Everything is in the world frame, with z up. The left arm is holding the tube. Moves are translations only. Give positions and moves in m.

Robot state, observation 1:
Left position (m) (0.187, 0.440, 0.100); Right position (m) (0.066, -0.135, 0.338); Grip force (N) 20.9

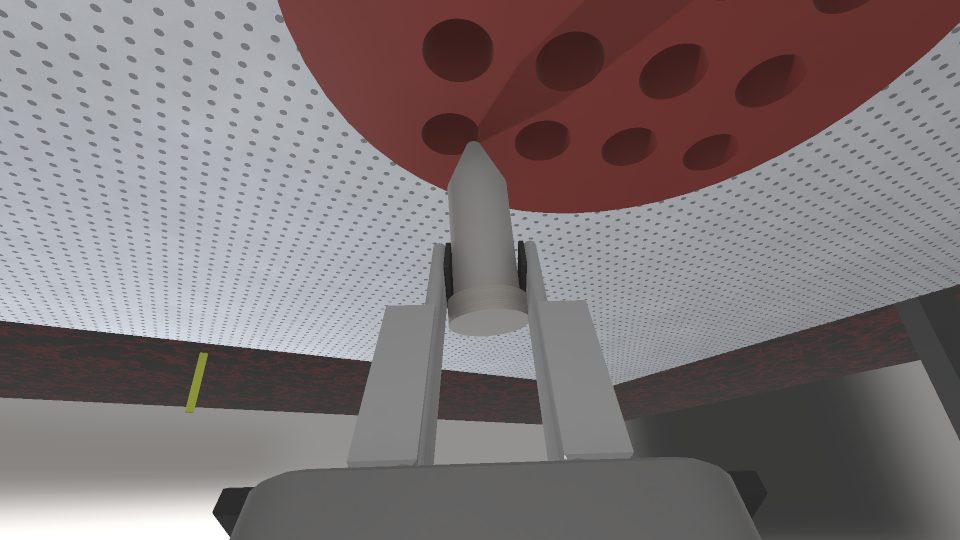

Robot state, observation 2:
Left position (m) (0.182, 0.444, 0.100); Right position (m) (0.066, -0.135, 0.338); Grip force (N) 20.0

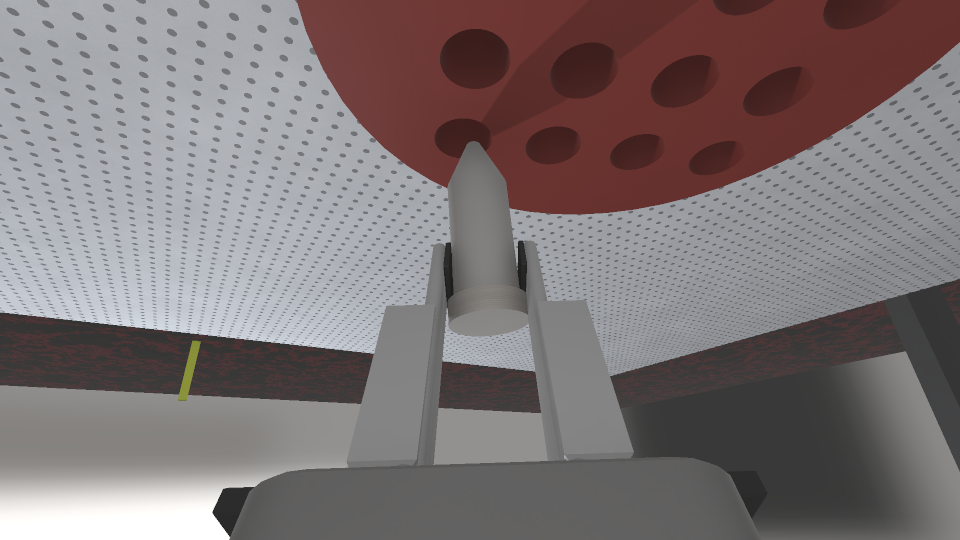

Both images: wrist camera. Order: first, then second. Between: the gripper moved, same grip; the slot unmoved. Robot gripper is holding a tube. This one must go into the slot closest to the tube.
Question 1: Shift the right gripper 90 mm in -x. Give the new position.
(-0.024, -0.135, 0.338)

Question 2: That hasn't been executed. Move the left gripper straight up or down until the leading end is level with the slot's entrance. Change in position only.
(0.000, 0.000, -0.002)

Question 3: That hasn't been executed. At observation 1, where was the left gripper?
(0.187, 0.440, 0.100)
